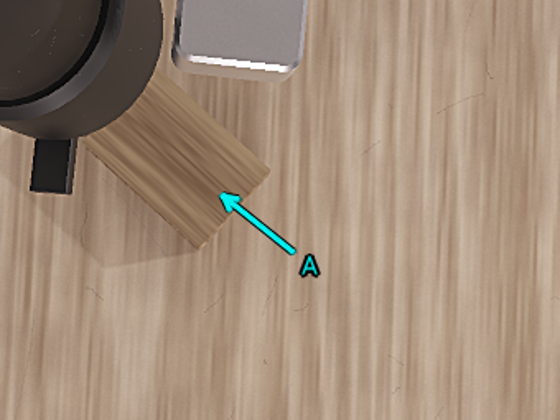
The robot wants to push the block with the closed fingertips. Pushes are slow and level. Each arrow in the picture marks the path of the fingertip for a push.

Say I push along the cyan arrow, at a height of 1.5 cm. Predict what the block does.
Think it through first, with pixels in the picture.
The push goes from [292, 251] to [223, 196].
In the picture, it goes mostly left.
The center of mass is at [177, 159].
The push's line passes through the center of mass.
Pushing left, through the center of mass, slides it with almost no turn.
Answer: It slides along with almost no turn.
